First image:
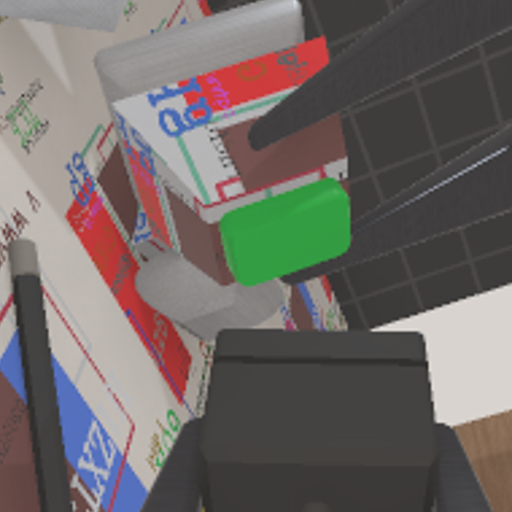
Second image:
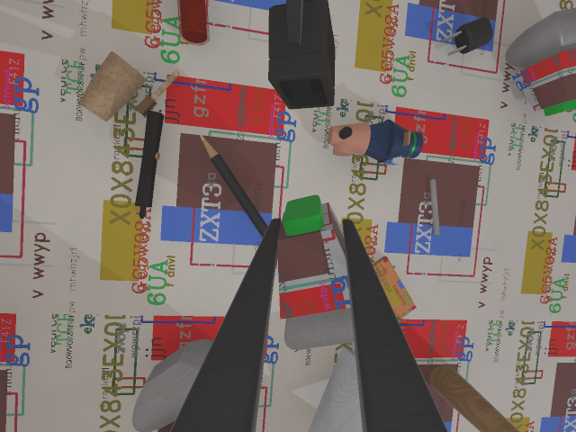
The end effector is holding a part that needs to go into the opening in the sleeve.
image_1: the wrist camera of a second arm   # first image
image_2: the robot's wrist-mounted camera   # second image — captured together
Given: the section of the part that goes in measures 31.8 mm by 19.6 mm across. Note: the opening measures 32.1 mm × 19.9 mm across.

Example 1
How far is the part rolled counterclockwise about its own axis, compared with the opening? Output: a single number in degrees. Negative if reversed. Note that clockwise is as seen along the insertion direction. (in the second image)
-7
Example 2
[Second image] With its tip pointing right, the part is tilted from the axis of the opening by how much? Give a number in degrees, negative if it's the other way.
-15
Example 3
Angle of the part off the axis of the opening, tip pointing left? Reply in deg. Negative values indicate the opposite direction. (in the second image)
15
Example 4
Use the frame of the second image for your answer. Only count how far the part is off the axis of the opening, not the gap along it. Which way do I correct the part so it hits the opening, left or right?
right
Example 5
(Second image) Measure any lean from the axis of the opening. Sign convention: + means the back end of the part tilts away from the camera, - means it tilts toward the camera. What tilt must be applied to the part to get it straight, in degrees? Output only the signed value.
-22
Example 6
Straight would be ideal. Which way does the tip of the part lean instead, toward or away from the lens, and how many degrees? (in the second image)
Toward the lens, 22°
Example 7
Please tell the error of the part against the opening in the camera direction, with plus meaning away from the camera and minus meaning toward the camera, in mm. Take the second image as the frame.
+7.3 mm
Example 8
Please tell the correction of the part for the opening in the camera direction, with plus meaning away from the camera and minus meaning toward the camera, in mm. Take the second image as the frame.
-7.3 mm
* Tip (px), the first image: (293, 243)
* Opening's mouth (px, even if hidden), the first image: (319, 383)
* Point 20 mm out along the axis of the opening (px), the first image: (320, 322)
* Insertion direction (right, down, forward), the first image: [-0.04, 0.66, -0.75]
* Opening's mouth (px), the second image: (304, 94)
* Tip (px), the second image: (301, 207)
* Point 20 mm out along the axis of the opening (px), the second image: (304, 134)
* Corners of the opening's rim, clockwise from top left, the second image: (276, 81), (320, 77), (328, 104), (292, 107)
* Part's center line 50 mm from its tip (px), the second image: (322, 283)
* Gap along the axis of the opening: 55.9 mm
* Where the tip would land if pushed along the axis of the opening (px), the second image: (303, 100)
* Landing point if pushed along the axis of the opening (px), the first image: (283, 391)
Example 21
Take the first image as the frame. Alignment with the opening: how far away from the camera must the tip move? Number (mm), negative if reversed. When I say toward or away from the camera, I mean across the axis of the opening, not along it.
-2.5
